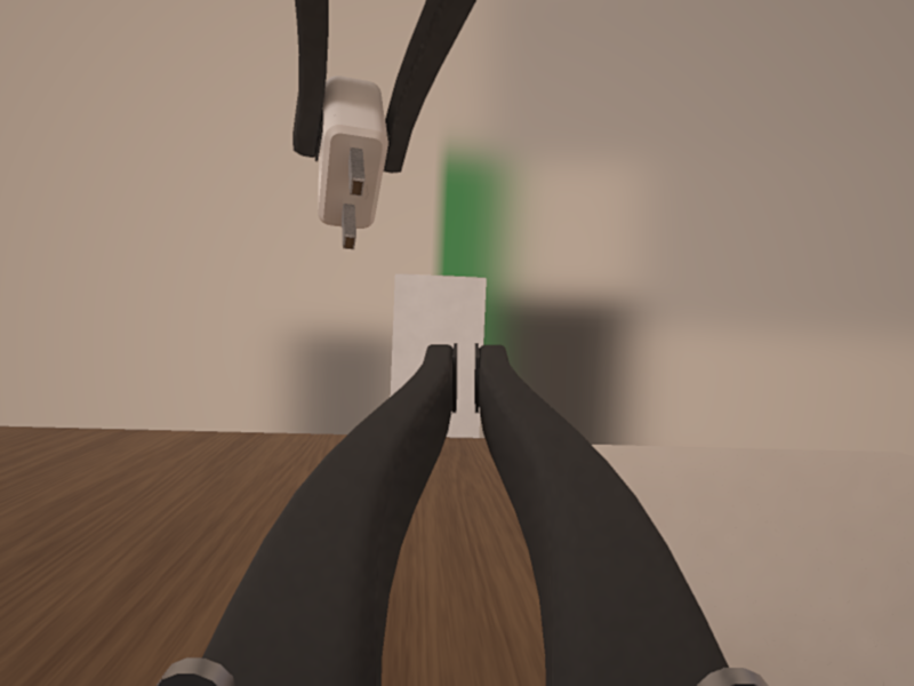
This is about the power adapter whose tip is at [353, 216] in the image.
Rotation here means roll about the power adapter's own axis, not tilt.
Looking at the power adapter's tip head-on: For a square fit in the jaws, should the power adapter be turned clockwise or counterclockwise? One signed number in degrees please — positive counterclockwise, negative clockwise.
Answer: -5
